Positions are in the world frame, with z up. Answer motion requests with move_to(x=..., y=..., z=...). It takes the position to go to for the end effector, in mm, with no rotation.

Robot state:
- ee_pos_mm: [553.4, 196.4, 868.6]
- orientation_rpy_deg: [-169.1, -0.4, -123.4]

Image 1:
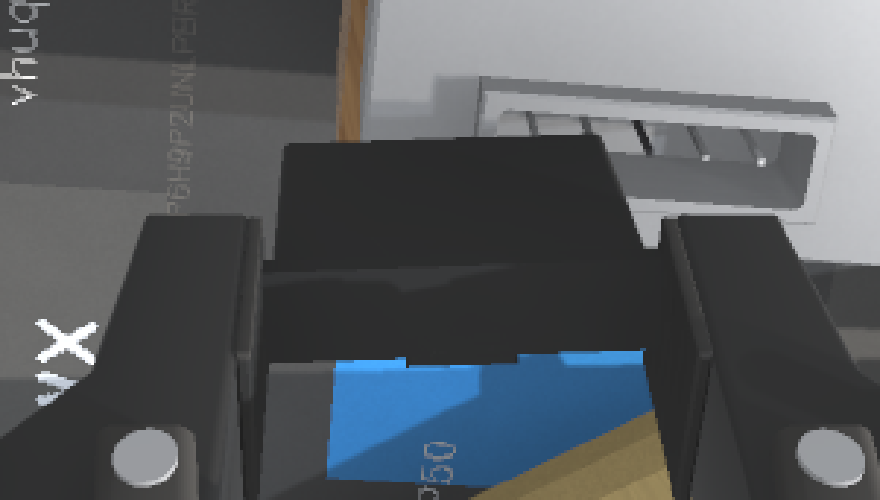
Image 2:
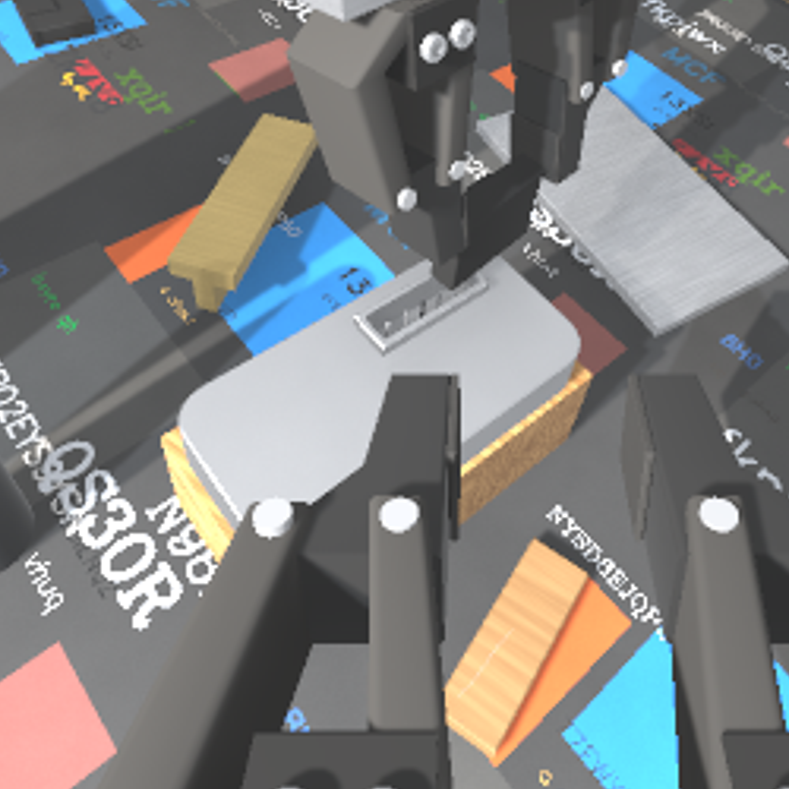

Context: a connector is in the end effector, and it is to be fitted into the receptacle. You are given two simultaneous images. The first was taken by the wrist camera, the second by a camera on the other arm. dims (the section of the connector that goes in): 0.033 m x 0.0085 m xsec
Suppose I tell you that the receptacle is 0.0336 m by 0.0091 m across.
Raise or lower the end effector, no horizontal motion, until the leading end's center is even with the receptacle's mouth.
move_to(x=553.4, y=196.4, z=866.4)
